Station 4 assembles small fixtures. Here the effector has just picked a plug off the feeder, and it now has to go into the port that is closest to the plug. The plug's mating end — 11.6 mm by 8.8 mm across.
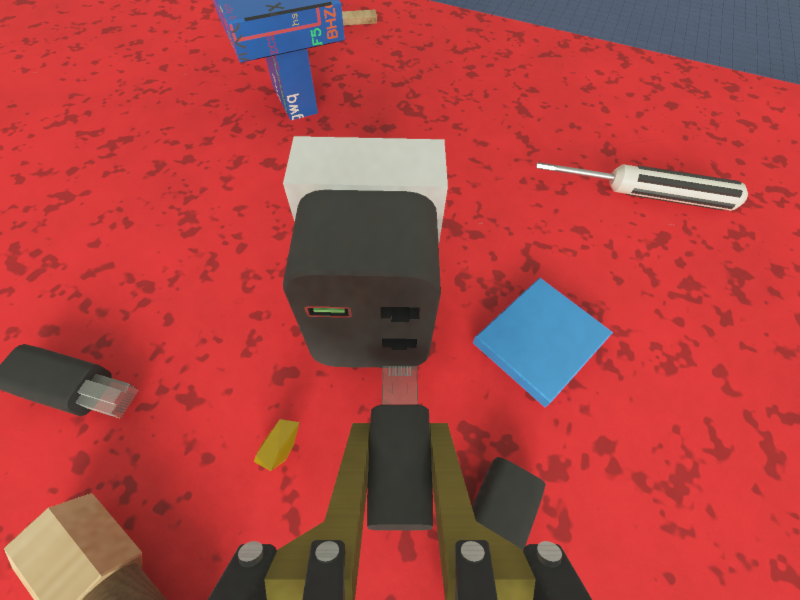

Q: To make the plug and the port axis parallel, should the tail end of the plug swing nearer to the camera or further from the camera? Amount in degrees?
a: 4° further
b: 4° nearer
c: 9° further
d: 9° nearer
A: a

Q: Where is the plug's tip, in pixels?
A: (400, 369)

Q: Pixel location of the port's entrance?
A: (399, 343)

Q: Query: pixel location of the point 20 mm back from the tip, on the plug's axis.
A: (400, 427)

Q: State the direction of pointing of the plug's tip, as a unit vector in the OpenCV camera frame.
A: [0.00, -0.82, 0.58]

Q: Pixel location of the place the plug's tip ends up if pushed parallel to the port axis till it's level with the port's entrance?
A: (400, 343)
